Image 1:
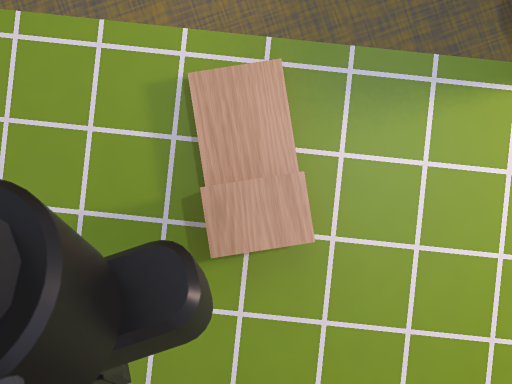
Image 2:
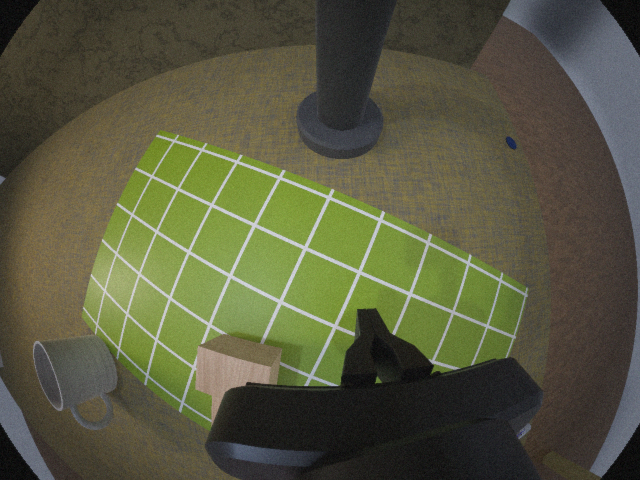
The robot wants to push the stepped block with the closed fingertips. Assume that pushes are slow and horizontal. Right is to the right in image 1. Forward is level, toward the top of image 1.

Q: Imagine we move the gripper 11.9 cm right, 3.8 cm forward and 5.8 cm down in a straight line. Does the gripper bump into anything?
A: Yes.
